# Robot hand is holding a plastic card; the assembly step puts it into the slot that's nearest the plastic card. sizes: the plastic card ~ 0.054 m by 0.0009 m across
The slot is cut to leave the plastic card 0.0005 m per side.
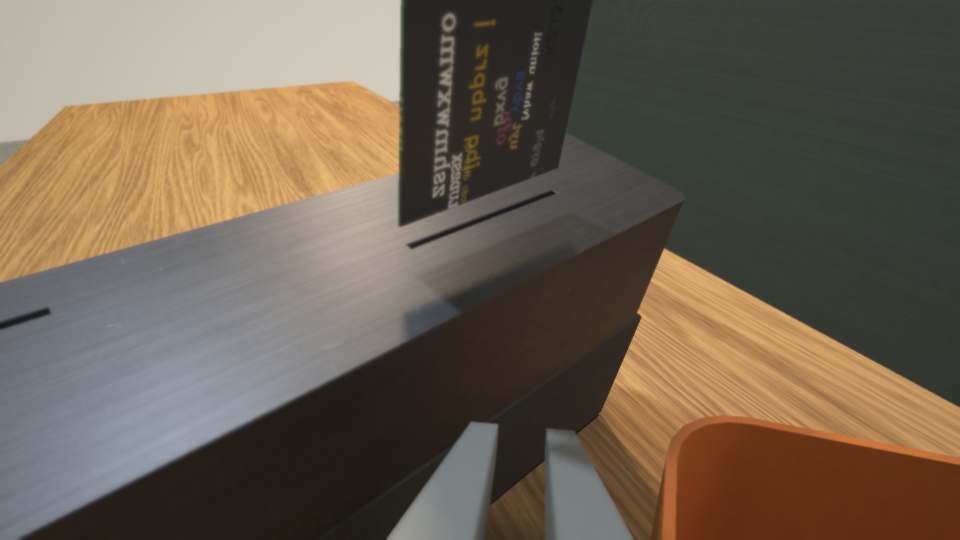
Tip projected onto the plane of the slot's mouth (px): [481, 229]
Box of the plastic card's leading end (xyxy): [403, 168, 554, 226]
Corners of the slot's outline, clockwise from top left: [407, 243], [551, 190], [556, 192], [412, 248]
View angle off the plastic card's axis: 61°
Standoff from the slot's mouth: 1.08 cm
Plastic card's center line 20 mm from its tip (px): [496, 117]
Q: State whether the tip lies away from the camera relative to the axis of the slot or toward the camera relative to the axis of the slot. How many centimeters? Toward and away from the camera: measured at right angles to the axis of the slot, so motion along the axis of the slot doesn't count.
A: 0.78 cm toward
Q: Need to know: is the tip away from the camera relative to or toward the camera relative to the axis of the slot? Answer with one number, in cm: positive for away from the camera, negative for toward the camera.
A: -0.78
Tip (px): [487, 194]
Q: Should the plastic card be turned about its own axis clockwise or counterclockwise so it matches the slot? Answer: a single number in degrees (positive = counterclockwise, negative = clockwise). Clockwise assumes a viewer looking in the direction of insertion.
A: 0
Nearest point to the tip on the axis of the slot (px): [496, 180]
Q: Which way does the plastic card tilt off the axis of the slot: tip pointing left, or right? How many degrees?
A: 2° right
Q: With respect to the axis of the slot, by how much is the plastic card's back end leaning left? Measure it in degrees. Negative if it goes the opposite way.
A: 2
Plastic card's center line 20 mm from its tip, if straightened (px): [499, 118]
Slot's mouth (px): [489, 215]
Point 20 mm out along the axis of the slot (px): [501, 148]
